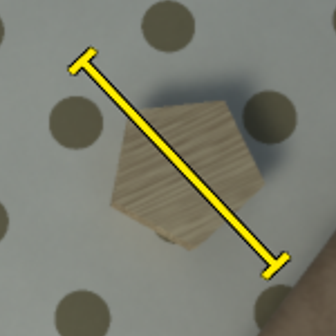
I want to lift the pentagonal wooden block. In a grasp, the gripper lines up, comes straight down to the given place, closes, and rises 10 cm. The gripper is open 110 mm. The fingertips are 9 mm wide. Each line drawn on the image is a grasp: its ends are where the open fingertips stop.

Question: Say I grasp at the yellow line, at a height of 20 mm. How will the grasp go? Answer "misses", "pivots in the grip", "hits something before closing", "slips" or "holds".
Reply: misses
